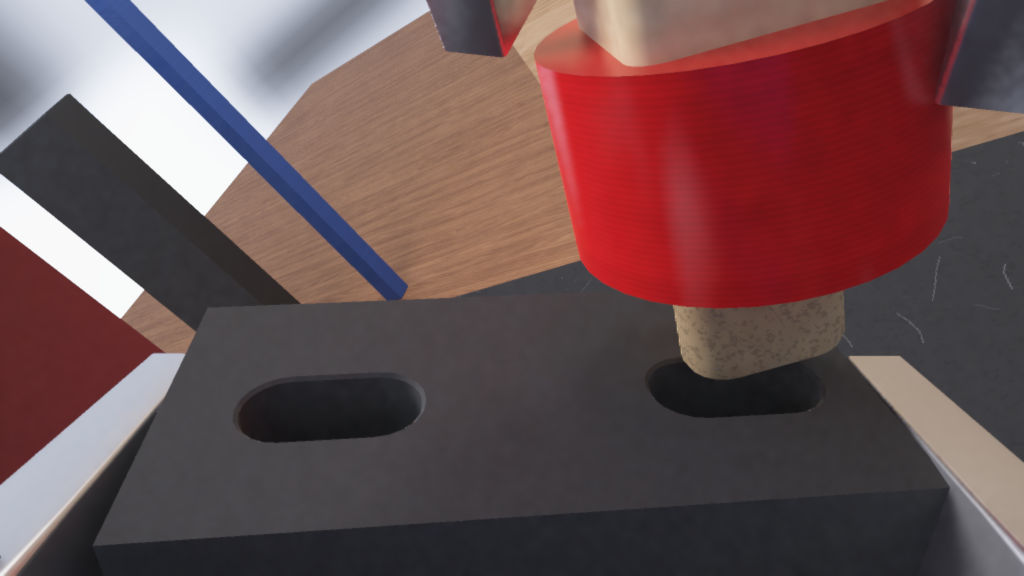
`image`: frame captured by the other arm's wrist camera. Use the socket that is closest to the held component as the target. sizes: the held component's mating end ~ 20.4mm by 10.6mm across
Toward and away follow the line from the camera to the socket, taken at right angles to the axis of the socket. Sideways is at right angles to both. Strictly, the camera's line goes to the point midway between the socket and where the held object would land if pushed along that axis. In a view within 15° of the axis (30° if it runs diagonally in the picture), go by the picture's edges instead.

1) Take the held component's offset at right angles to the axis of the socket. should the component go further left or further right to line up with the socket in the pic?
further left
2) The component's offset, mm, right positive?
2 mm
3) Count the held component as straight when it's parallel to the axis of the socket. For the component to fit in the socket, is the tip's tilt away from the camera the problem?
Yes
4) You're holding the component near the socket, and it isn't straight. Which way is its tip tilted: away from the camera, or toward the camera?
away
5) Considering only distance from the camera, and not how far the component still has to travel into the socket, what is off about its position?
It is too far from the camera
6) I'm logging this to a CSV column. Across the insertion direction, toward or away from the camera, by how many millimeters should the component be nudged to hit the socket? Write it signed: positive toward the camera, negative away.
6
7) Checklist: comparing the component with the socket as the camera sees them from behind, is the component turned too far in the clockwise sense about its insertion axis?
No
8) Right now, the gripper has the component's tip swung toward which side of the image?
Right
